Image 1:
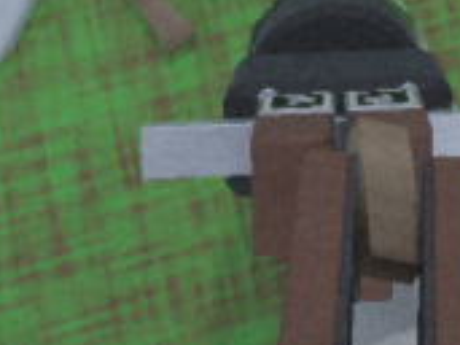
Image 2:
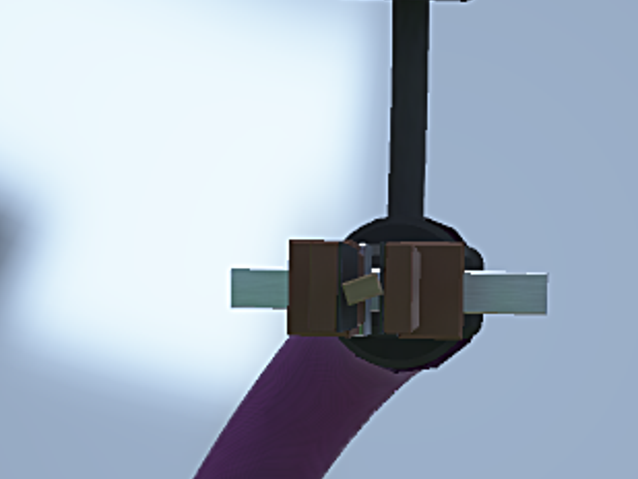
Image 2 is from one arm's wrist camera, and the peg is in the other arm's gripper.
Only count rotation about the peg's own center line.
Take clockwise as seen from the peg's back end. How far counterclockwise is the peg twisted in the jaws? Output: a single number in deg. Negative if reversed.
-20
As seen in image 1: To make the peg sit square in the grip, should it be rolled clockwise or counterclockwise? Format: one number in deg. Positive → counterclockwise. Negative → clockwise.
20
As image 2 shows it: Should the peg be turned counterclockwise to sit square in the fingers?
no
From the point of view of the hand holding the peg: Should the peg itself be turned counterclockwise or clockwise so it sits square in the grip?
counterclockwise
